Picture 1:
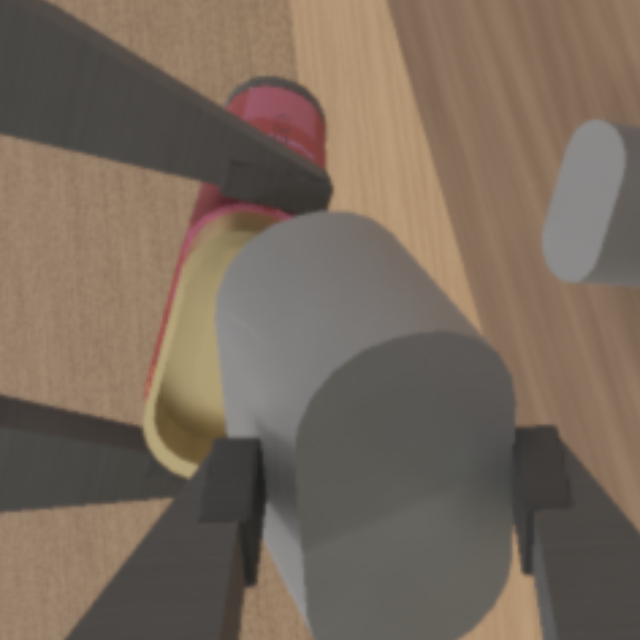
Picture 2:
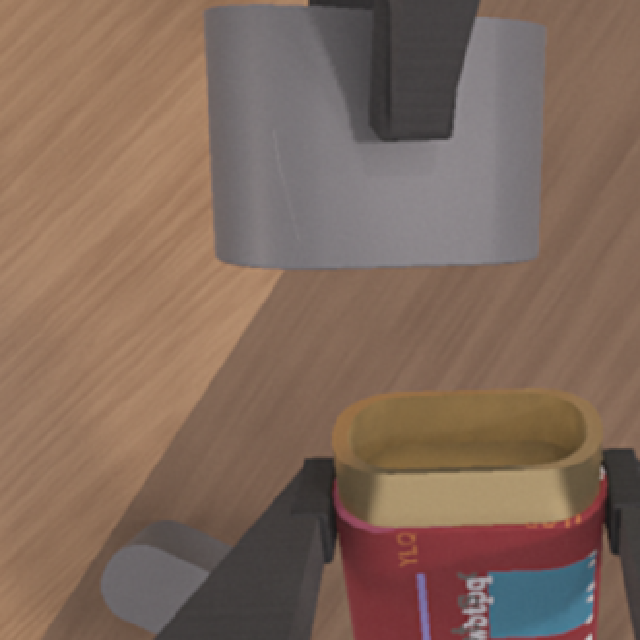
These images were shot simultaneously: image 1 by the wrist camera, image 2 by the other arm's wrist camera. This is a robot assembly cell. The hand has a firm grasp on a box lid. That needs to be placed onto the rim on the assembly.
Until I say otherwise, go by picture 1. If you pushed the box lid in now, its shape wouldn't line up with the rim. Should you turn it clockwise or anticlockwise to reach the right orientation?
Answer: Turn it clockwise.
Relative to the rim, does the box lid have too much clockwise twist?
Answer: No.
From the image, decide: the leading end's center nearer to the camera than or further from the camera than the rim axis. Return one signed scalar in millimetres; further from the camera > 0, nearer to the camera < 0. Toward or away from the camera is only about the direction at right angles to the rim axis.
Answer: -10
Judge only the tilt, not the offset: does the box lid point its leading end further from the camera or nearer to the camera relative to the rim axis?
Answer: Nearer
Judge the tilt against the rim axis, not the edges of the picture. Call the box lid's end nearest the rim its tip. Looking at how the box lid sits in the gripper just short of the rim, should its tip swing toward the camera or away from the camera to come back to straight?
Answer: Its tip should swing 7° away from the camera.
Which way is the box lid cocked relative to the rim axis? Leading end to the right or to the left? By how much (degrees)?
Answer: Left, 20°
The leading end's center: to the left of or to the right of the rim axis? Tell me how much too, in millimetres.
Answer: Right, 14 mm
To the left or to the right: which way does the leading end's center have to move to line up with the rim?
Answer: Left
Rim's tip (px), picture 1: (230, 361)
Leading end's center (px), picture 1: (319, 372)
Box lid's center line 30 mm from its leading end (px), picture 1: (395, 488)
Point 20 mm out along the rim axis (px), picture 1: (221, 412)
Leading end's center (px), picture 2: (381, 255)
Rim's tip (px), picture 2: (467, 429)
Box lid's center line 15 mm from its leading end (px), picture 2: (381, 158)
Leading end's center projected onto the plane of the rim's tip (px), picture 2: (394, 390)
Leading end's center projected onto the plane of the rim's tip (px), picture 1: (319, 309)
